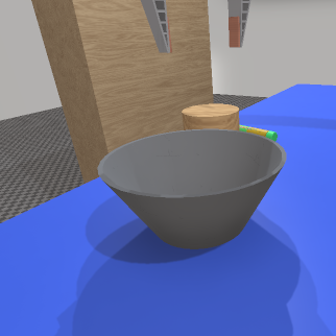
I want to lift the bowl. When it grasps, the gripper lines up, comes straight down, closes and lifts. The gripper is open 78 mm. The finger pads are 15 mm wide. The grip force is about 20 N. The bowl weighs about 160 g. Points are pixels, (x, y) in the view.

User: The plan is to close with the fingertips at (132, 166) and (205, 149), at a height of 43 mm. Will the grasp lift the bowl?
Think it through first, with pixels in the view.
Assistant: Way in: a finger hits the bowl at (126, 144).
Answer: No
